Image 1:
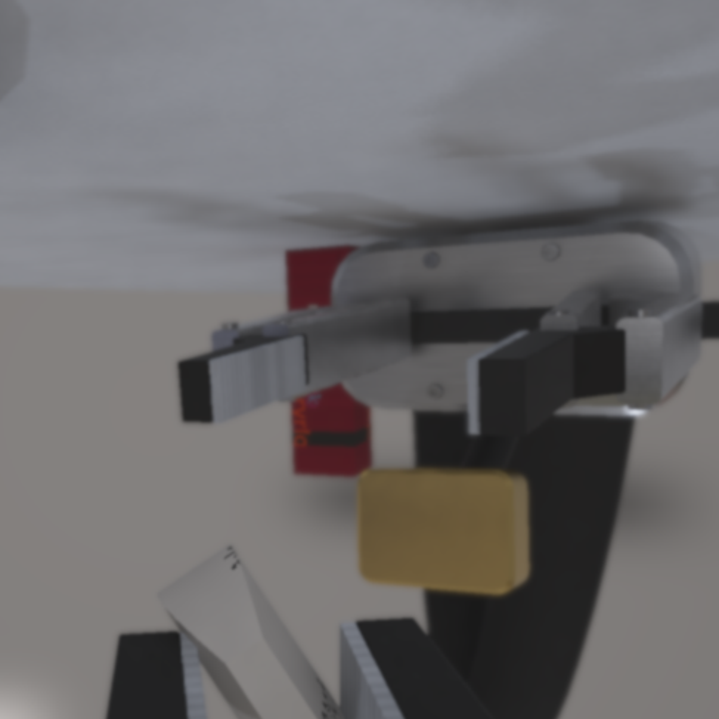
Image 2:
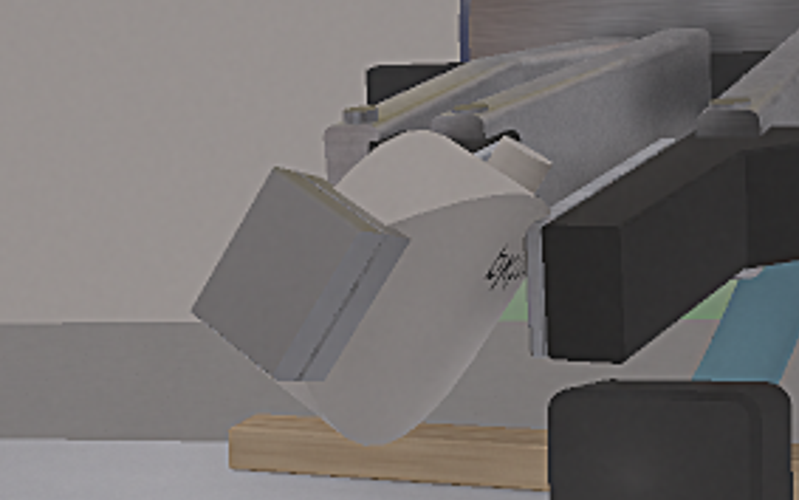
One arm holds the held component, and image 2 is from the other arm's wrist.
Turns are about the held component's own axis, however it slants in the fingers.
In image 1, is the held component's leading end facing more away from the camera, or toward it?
away
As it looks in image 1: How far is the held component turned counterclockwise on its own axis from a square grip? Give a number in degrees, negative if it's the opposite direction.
30.5
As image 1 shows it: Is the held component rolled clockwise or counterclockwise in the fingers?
counterclockwise
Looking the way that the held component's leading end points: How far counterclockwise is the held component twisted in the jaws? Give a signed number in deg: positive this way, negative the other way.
30.5
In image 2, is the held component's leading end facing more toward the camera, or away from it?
toward
